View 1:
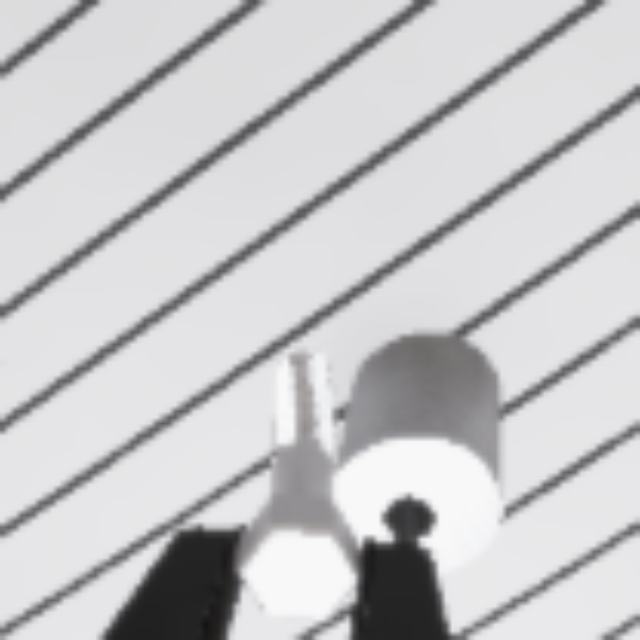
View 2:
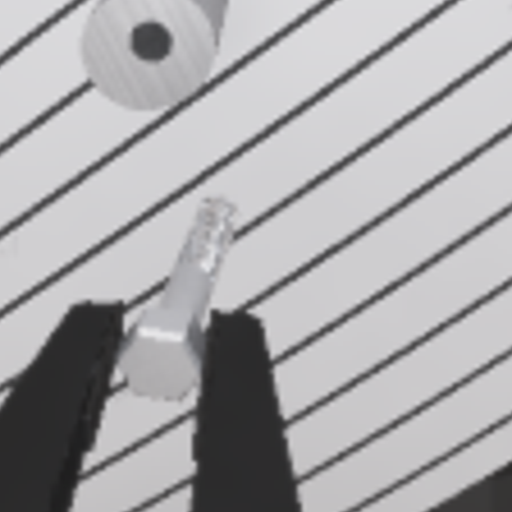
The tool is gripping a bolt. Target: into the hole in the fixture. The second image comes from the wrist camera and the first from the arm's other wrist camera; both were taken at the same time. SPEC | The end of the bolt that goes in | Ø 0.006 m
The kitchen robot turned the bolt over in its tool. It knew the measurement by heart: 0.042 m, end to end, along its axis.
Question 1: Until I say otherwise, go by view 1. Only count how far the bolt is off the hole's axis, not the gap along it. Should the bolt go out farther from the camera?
Yes
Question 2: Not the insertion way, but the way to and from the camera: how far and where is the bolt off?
20.3 mm too close to the camera
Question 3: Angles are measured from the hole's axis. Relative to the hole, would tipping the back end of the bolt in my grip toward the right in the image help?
No
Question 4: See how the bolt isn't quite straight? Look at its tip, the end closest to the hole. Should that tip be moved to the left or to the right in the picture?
Right
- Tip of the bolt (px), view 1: (306, 373)
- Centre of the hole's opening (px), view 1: (409, 518)
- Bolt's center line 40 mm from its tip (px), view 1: (299, 565)
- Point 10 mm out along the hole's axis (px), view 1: (404, 561)
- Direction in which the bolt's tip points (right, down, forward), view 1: [-0.08, -0.20, 0.98]
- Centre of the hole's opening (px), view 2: (150, 41)
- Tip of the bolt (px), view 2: (219, 212)
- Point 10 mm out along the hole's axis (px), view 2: (141, 64)
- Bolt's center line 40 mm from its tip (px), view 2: (161, 360)
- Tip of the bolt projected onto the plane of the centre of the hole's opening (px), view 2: (223, 186)
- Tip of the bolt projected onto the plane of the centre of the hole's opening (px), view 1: (315, 340)
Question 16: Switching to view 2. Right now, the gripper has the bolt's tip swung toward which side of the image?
Right
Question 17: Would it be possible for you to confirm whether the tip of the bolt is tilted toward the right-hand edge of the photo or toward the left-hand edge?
It is tilted toward the right-hand edge.
